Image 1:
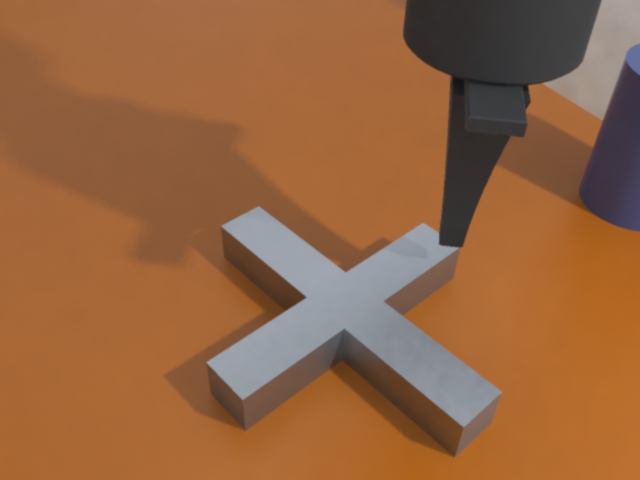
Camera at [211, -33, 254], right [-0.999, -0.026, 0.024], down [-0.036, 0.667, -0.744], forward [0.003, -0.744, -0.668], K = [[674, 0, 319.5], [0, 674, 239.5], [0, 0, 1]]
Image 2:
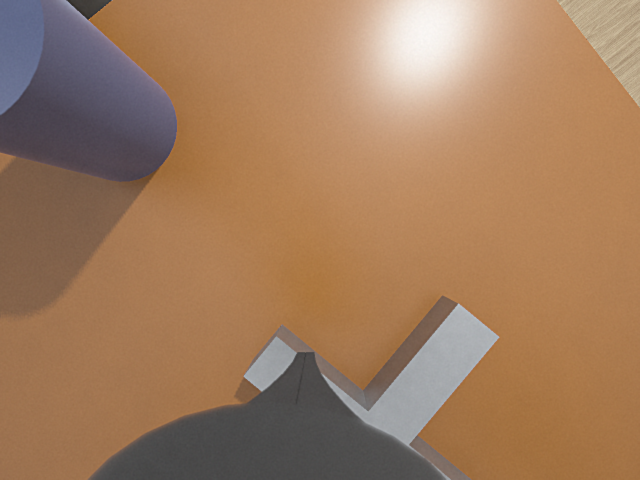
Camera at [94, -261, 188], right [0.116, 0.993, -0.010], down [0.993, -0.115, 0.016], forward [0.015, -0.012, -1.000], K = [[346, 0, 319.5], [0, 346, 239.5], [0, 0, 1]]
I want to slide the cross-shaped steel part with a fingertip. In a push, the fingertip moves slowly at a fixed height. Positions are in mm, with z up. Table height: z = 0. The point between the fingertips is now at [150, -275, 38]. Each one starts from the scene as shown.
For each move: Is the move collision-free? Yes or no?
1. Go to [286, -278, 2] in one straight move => No
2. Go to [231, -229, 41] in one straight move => Yes
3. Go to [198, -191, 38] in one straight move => Yes
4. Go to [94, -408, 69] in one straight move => Yes
